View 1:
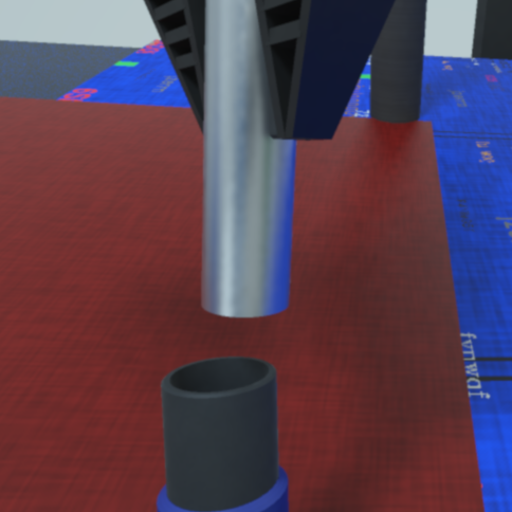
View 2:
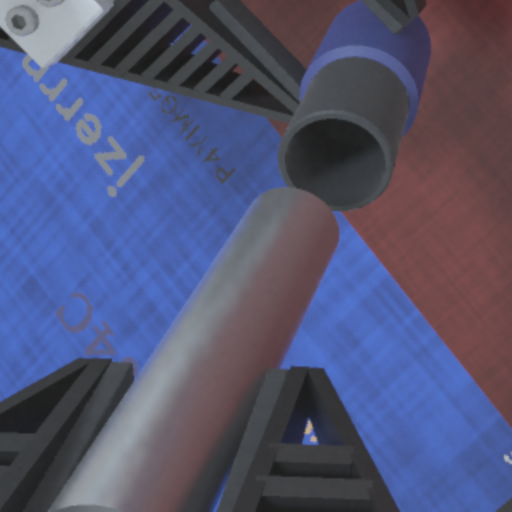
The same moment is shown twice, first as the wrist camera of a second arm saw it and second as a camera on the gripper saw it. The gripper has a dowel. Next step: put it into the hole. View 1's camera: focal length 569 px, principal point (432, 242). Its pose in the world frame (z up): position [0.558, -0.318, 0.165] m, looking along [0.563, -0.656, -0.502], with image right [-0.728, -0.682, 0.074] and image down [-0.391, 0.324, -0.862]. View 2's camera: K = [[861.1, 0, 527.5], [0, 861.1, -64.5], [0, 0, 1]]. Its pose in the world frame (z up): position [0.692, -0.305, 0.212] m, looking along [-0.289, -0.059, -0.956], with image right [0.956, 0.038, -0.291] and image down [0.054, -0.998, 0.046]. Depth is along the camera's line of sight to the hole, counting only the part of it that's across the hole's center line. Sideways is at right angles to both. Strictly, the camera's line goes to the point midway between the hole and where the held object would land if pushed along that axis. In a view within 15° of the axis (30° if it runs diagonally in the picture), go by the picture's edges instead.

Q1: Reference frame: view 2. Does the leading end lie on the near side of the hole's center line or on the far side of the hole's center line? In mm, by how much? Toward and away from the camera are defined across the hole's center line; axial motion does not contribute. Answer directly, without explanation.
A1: 4.1 mm to the far side

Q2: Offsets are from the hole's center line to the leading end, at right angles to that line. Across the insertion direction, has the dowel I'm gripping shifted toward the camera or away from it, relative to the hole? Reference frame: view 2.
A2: It has shifted away from the camera.

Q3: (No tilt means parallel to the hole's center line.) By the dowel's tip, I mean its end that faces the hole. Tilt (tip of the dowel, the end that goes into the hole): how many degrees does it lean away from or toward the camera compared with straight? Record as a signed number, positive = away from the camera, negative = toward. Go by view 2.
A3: -3°

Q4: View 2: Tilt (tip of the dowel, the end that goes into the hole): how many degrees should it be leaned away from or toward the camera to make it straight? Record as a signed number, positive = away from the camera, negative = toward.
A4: 3°

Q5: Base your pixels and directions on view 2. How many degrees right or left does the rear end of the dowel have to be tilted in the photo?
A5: 5° right.

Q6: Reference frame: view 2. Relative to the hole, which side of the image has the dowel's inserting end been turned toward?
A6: Right
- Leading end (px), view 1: (246, 303)
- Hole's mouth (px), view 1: (220, 373)
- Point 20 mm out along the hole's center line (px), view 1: (216, 253)
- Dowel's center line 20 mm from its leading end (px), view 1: (249, 179)
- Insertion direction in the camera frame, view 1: [-0.02, 0.99, 0.14]
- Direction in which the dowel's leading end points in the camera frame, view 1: [-0.09, 0.98, 0.20]
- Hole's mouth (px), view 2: (335, 163)
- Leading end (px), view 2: (292, 228)
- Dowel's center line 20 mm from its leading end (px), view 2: (233, 334)
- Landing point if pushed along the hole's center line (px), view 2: (312, 179)
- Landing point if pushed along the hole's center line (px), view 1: (248, 374)

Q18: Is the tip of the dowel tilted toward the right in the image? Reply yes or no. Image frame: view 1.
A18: no

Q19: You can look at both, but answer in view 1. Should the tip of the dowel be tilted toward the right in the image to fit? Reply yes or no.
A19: yes
